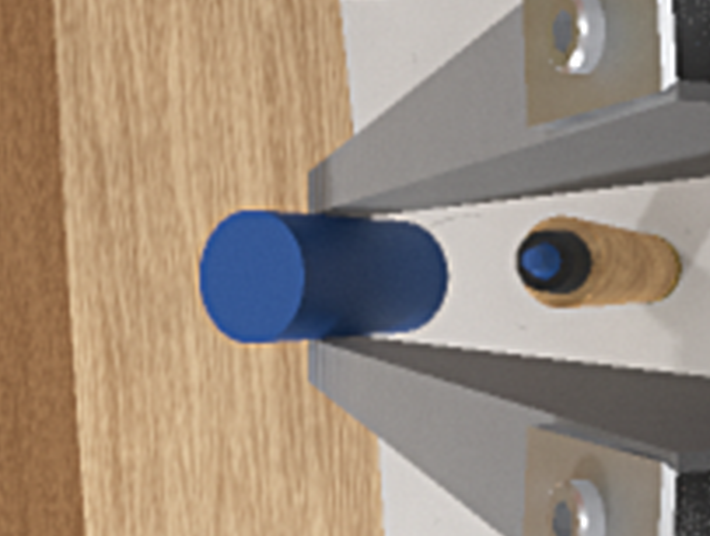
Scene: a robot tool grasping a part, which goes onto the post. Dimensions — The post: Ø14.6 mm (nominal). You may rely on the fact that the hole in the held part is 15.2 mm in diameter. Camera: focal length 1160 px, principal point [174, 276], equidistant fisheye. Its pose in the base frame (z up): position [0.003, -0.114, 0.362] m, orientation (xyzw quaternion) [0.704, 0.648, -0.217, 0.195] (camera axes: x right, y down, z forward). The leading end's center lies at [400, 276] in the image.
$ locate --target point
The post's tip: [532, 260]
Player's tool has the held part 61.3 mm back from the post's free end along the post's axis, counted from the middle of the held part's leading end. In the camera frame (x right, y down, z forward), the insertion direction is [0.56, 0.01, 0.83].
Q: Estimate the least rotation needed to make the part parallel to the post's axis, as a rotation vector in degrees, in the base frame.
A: [-8, 0, 0]
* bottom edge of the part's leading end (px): [398, 332]
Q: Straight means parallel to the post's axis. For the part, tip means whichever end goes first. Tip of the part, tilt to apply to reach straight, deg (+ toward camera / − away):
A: -8°
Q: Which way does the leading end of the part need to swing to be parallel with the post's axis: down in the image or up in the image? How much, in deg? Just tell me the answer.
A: 1° down
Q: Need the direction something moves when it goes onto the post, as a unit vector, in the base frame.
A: [0.00, 0.00, -1.00]
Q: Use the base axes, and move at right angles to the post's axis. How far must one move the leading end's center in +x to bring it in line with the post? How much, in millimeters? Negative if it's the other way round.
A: -3.4
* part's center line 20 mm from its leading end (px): [328, 276]
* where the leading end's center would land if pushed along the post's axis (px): [515, 278]
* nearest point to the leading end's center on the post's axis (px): [422, 252]
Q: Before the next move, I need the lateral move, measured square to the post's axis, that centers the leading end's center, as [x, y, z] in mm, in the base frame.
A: [-3.4, 3.9, 0.0]
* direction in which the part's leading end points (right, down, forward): [0.67, 0.00, 0.74]
